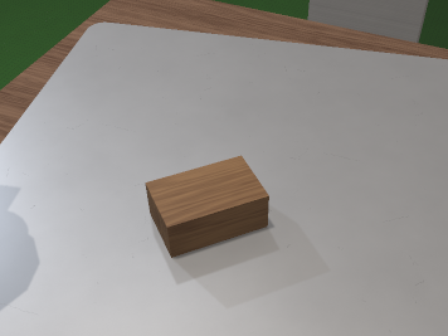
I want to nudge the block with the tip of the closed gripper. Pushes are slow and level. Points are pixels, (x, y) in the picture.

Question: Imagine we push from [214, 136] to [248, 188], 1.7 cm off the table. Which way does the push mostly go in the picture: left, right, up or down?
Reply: down

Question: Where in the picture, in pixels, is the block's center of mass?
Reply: [207, 205]

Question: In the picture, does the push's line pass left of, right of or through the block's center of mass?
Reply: Right of it

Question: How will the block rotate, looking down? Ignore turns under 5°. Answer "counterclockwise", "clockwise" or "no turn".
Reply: clockwise
